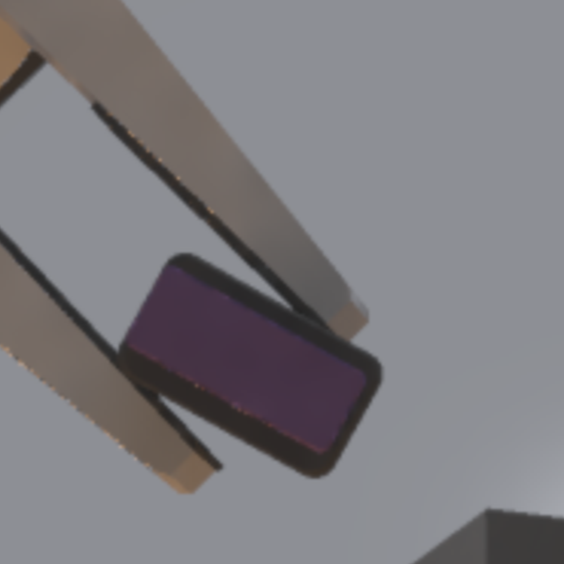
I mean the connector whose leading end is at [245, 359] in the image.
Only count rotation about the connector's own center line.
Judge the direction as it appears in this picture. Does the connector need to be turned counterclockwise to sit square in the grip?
No
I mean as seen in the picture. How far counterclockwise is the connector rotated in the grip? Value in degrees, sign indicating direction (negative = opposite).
17
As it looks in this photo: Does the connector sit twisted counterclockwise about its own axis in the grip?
Yes
